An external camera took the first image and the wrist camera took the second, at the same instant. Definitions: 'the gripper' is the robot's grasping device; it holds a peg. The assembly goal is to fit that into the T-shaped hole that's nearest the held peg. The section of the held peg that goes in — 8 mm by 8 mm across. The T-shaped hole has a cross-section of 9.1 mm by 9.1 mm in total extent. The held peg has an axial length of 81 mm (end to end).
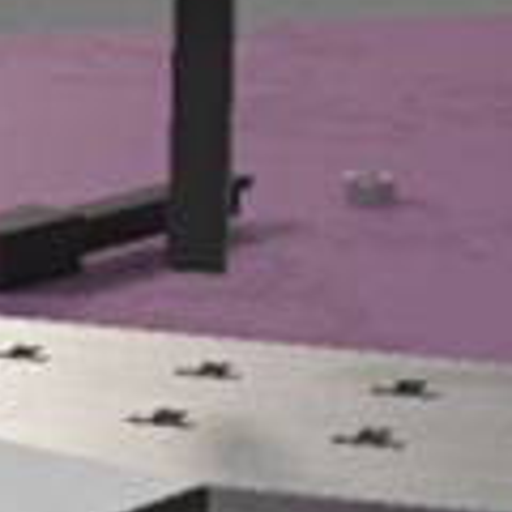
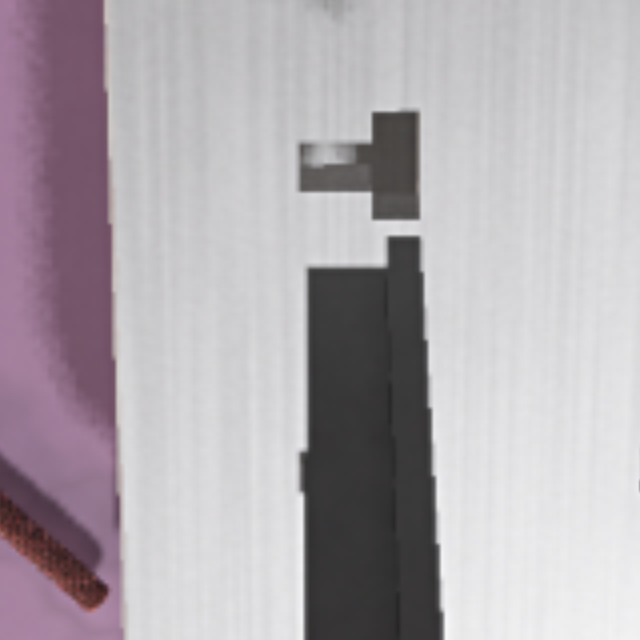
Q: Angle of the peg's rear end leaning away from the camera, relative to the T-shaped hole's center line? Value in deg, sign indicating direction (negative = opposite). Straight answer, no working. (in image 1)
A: 1.1

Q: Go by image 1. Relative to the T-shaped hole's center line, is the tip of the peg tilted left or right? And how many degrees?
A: right, 0.4°

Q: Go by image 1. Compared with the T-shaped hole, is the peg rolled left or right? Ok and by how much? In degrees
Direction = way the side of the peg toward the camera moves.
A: 0.0°
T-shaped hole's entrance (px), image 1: [212, 370]
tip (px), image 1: [201, 267]
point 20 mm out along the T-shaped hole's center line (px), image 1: [218, 224]
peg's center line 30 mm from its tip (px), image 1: [208, 44]
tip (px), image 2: [363, 285]
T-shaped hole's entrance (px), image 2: [358, 166]
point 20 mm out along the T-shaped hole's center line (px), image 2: [367, 302]
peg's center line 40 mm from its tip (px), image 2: [371, 632]
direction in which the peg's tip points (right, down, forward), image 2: [0.00, -0.40, 0.91]
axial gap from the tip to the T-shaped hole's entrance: 13.9 mm
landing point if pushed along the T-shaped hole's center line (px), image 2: [357, 191]
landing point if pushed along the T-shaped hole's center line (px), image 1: [197, 368]

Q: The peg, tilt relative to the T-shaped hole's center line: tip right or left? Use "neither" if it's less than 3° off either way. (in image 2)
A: neither
